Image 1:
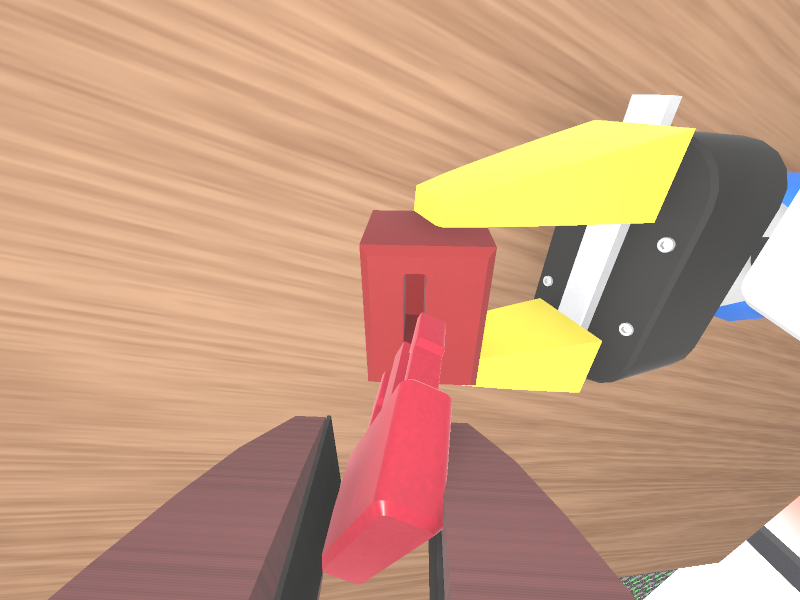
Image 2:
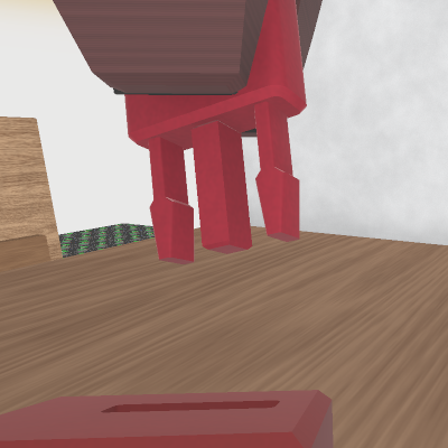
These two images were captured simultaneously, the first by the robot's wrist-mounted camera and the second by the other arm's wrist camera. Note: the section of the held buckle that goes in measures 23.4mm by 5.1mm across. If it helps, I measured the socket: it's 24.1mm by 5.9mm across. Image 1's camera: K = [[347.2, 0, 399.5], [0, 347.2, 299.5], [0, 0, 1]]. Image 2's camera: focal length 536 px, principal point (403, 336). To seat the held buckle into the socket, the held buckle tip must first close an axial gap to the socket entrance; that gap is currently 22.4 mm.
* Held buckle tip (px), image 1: (411, 351)
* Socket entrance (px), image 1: (413, 314)
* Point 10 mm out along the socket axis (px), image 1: (413, 336)
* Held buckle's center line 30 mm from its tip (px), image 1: (378, 506)
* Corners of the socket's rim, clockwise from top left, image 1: (403, 273), (426, 274), (423, 349), (402, 349)
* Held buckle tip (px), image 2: (228, 249)
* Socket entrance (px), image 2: (193, 406)
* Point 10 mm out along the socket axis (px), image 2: (190, 337)
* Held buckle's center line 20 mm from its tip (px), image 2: (214, 114)
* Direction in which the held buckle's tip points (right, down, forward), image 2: [0.11, 0.99, -0.05]
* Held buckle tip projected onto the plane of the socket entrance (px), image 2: (234, 404)
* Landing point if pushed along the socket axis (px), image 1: (413, 295)

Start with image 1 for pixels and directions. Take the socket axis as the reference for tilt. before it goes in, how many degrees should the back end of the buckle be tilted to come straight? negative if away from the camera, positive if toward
+5°

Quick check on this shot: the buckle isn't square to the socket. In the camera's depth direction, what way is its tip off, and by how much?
Toward the camera, 5°

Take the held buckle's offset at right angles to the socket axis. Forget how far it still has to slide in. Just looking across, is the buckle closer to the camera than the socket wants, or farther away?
closer

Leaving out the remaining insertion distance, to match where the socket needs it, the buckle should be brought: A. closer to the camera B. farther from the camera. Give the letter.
B

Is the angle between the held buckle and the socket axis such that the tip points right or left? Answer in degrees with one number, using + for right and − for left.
+7

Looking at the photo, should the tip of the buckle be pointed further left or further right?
It should be pointed further left.

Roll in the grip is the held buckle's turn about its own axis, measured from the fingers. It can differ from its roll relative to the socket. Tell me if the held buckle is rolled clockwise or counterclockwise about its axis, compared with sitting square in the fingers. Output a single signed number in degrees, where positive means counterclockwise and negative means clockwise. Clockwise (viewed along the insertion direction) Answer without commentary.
-23

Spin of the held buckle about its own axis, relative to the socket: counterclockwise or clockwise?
Clockwise
